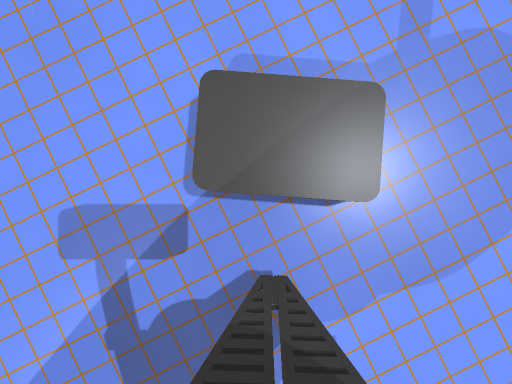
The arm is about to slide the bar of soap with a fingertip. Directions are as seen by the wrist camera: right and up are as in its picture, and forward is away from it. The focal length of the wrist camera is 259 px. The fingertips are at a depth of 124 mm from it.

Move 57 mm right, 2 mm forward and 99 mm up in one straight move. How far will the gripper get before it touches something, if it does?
About 43 mm
